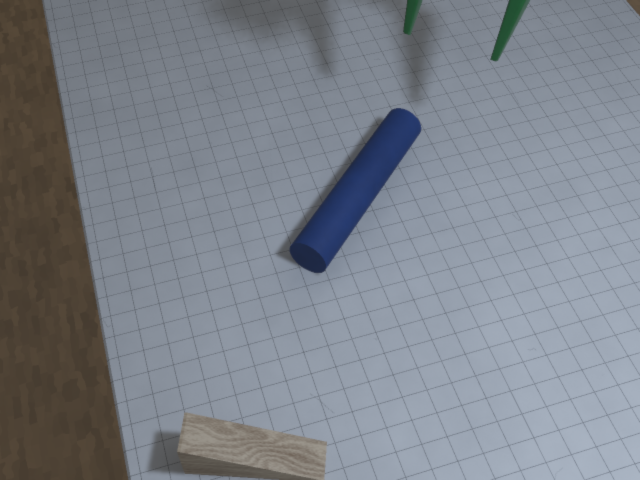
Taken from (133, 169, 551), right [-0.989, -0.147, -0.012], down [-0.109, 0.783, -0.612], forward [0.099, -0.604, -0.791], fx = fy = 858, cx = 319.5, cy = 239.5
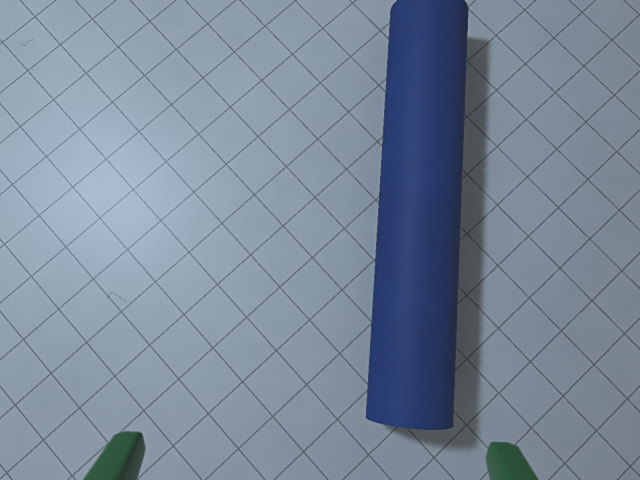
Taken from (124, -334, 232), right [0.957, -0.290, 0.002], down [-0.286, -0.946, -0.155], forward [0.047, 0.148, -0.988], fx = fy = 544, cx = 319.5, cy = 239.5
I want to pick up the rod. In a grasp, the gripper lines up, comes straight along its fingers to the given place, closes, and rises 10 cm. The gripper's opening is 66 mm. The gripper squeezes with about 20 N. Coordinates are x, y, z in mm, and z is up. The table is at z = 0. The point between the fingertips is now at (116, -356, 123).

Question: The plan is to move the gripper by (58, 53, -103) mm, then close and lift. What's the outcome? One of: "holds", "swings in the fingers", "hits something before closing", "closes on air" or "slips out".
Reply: holds

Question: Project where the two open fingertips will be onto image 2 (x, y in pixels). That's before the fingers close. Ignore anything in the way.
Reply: (336, 209) and (502, 214)

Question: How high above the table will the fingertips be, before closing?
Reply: 20 mm
